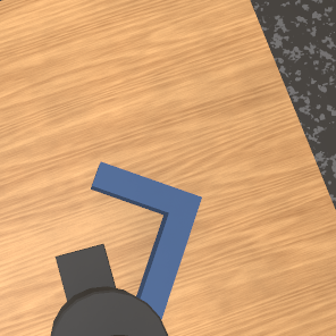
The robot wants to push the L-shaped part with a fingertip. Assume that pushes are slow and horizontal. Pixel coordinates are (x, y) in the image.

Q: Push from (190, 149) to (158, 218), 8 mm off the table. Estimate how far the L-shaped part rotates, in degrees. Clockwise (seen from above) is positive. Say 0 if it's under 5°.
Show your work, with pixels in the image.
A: In the image, it goes mostly down.
The center of mass is at (153, 231).
The push's line passes through the center of mass.
Pushing down, through the center of mass, slides it with almost no turn.
Answer: 0
